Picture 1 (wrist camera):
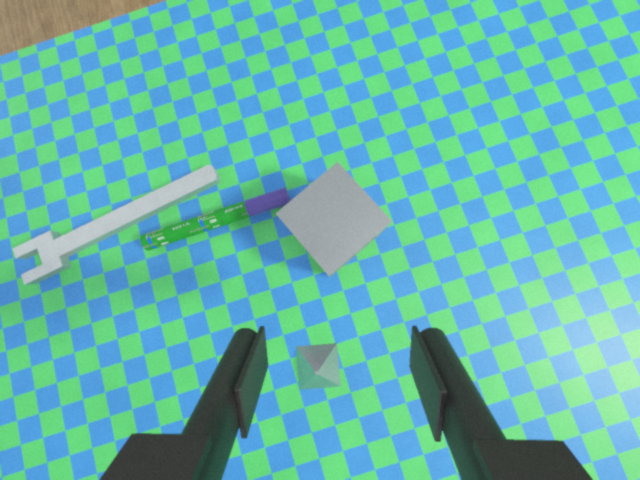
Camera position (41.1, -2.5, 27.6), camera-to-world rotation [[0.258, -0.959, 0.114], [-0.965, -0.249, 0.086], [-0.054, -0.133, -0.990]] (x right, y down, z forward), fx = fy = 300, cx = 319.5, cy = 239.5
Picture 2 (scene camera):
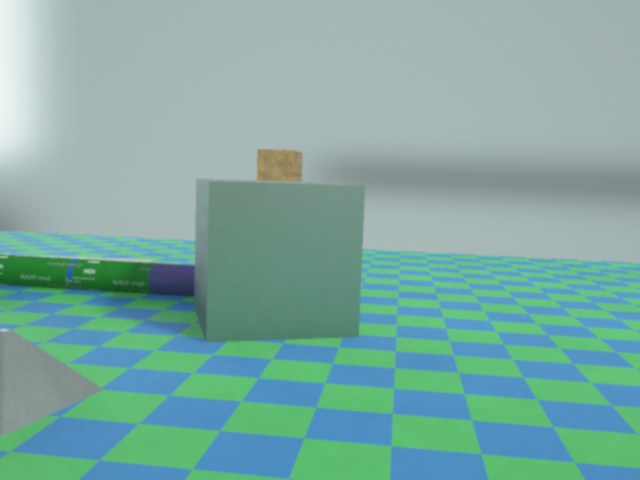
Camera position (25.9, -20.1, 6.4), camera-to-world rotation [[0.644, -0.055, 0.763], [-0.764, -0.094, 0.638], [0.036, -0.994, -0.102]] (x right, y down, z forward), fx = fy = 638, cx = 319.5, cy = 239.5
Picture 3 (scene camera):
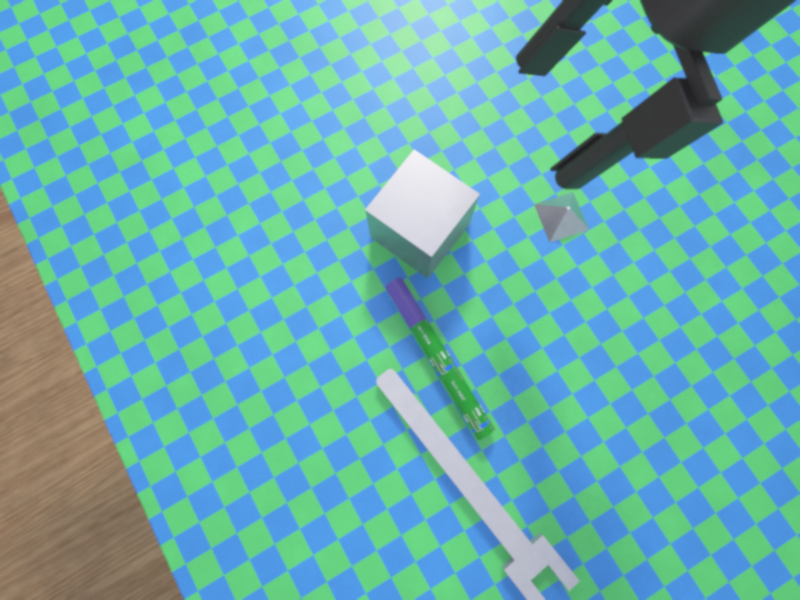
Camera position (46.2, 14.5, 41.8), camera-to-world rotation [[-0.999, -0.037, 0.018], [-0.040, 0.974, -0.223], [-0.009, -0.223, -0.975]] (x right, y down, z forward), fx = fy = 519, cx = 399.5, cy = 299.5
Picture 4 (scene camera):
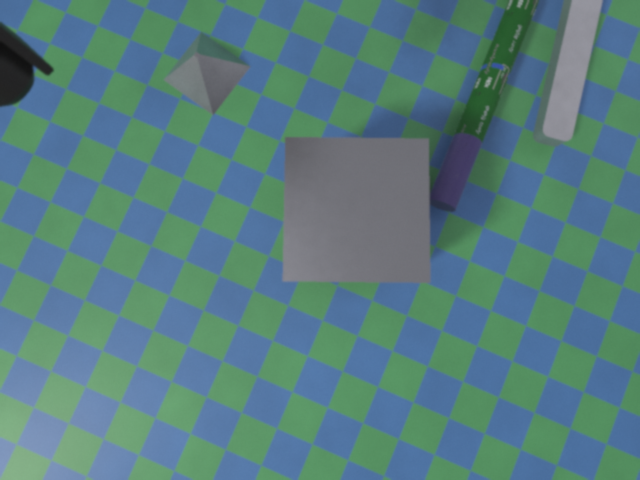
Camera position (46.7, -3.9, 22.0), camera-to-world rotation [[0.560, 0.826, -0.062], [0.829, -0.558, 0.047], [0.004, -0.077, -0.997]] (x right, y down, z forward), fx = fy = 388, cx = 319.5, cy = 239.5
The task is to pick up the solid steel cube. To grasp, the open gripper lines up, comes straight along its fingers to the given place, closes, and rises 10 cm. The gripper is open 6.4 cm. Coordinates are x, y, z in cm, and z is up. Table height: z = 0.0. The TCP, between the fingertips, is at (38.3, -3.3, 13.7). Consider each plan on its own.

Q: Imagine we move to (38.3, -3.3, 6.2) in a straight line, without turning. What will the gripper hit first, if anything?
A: Nothing

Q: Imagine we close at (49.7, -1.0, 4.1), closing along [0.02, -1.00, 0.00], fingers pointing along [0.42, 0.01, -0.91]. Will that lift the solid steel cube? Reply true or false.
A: false

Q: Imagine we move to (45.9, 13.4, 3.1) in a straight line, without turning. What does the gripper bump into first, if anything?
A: Nothing

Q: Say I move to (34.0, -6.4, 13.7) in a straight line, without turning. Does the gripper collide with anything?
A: No.
